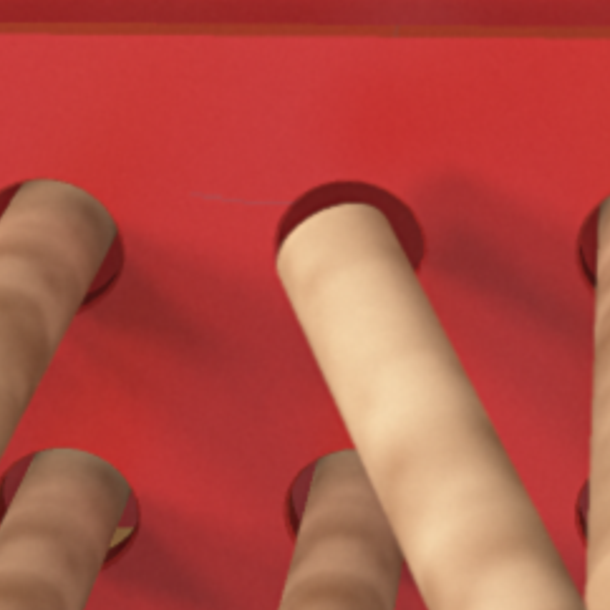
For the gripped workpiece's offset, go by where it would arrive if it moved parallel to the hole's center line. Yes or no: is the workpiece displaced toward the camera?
Yes

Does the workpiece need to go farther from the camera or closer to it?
Farther from the camera, by 4 mm.

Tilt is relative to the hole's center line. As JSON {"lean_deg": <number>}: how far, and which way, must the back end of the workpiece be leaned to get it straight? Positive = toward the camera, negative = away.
{"lean_deg": 13}

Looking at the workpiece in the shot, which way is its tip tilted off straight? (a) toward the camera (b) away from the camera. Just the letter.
a

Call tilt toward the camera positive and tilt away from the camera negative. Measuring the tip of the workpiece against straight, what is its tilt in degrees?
+13°

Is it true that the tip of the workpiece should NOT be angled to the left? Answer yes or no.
yes

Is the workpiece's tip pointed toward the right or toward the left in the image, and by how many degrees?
Toward the left, 31°

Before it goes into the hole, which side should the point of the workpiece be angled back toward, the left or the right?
It should be angled back toward the right.
